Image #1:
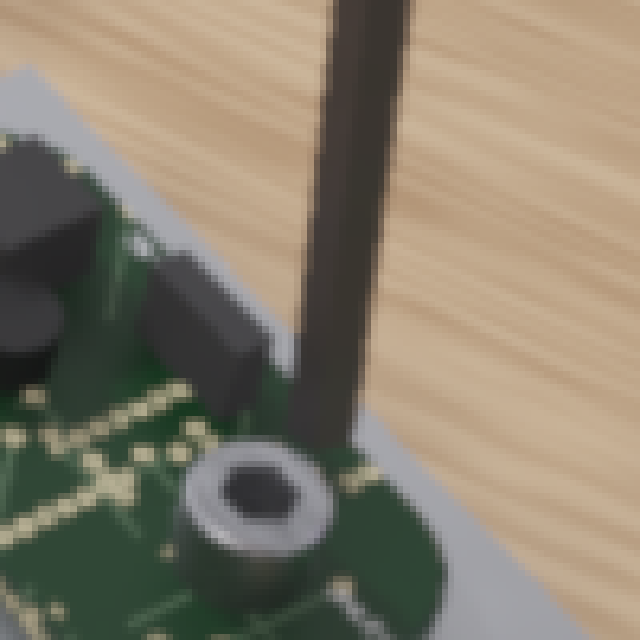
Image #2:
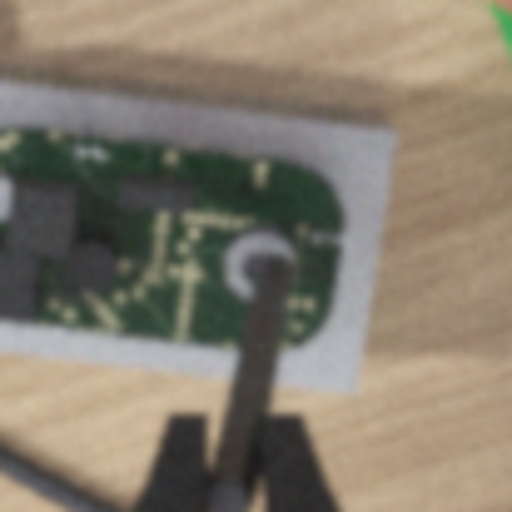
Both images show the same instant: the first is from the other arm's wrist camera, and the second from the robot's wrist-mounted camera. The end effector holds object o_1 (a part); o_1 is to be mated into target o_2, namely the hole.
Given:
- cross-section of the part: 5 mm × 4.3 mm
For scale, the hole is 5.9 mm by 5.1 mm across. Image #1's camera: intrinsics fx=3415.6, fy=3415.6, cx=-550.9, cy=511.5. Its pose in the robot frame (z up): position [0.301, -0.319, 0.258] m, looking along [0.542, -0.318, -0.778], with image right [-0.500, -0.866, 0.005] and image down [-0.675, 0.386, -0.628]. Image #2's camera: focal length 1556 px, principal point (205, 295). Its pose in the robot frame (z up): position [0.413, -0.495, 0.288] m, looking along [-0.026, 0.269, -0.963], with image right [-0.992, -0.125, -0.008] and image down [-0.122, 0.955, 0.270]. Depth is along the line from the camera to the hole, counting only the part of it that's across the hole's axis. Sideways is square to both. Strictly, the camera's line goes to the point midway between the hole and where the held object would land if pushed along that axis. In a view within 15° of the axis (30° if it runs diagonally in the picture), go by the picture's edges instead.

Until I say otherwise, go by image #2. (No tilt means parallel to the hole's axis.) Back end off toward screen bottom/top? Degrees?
Toward screen bottom, 4°
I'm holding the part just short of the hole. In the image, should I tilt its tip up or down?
Down
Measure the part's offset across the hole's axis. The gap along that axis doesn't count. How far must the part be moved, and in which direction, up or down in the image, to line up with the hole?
2 mm down
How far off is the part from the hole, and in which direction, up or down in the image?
2 mm up
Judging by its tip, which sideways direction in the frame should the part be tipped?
Left
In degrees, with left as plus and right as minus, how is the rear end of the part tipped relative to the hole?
+6°
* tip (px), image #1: (322, 427)
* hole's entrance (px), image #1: (260, 493)
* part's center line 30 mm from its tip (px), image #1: (362, 91)
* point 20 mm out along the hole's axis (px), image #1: (319, 294)
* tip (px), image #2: (276, 268)
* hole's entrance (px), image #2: (261, 268)
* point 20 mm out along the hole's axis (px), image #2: (265, 308)
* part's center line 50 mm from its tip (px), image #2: (245, 421)
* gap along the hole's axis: 7 mm
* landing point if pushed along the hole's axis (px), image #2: (274, 254)
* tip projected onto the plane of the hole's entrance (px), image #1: (300, 496)
